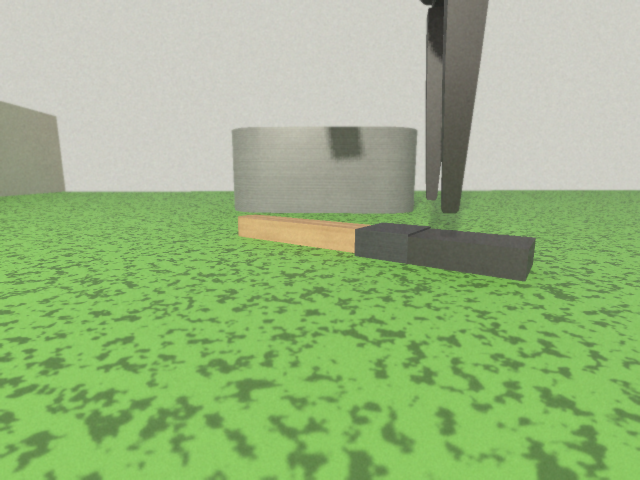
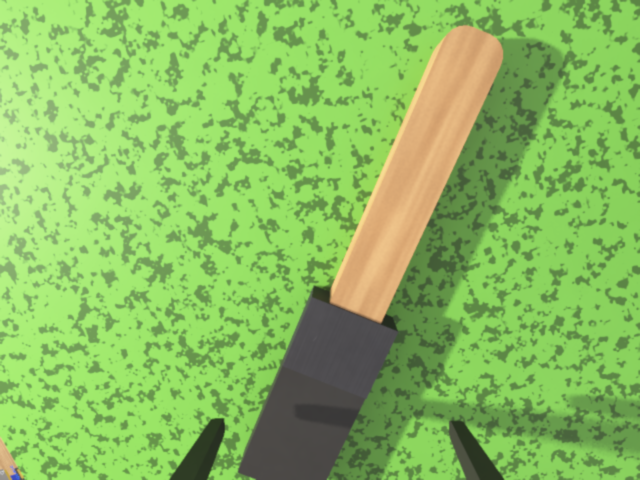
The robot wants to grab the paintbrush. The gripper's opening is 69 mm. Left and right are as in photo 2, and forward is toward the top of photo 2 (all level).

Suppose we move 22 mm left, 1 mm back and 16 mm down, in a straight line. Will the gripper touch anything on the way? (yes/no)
no

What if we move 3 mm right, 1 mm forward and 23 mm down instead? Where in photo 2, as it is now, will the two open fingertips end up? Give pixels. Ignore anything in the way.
(248, 382) and (438, 383)

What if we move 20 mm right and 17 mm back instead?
(288, 474) and (509, 477)

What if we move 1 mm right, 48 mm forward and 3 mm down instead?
(224, 274) and (460, 273)

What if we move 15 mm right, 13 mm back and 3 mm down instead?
(276, 455) and (492, 458)

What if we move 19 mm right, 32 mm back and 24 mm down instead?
(293, 459) and (475, 461)
